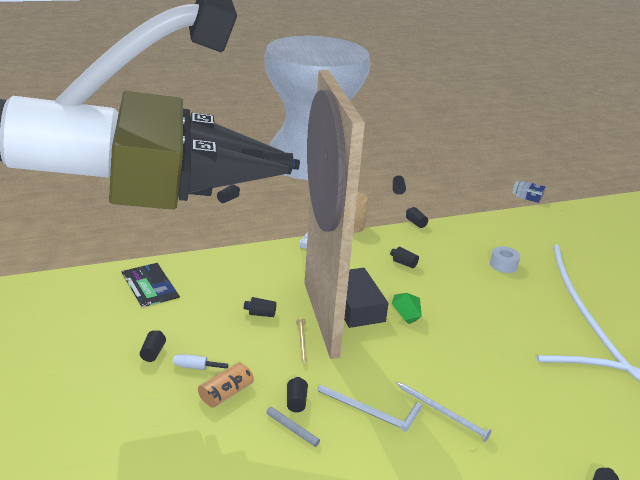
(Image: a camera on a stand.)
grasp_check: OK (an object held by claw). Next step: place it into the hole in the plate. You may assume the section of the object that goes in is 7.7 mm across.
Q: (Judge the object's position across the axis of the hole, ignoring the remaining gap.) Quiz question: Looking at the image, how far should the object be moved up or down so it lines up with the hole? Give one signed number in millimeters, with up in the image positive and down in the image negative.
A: +6.1 mm

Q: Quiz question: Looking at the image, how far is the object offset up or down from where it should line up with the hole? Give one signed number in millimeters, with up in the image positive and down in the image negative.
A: -6.1 mm

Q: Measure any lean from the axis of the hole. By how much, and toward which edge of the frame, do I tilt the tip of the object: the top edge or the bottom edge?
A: 8° toward the top edge
